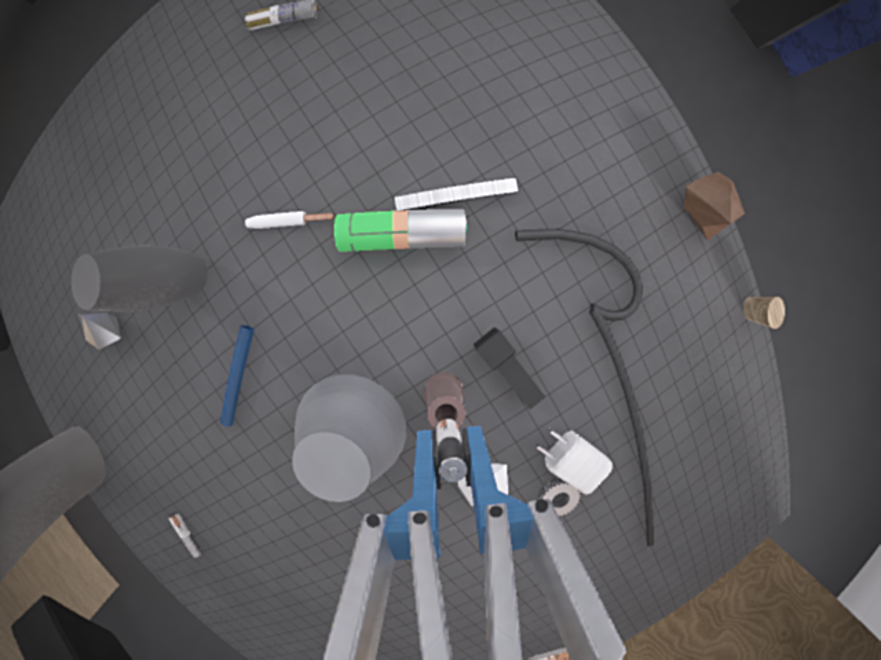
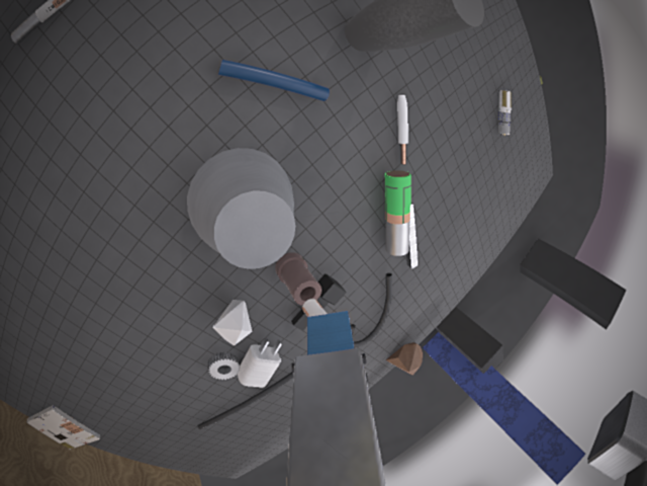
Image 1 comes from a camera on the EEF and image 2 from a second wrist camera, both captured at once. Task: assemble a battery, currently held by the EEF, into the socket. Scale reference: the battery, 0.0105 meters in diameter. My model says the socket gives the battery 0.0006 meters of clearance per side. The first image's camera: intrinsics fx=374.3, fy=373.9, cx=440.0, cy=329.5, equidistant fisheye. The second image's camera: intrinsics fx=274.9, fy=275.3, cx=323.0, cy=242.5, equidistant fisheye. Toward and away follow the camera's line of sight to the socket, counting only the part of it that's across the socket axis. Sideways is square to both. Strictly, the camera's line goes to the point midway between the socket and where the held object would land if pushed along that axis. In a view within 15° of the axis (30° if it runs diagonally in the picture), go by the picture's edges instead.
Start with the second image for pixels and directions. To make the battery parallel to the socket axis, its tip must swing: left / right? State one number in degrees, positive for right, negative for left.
+3
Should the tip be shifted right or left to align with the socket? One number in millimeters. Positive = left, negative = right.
-3.0
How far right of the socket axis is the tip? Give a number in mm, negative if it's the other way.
-3.0
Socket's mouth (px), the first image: (446, 414)
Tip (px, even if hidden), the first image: (447, 428)
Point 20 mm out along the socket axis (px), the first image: (448, 430)
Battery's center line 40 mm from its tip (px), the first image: (452, 466)
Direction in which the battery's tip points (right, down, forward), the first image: [-0.03, -0.11, 0.99]
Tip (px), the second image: (309, 305)
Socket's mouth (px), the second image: (307, 293)
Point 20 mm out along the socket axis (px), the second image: (319, 311)
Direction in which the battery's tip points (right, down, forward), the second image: [-0.45, -0.40, 0.80]
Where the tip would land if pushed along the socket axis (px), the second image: (303, 295)
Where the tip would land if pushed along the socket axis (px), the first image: (446, 420)
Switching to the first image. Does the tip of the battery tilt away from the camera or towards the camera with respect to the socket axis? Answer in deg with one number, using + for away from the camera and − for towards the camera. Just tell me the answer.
+3
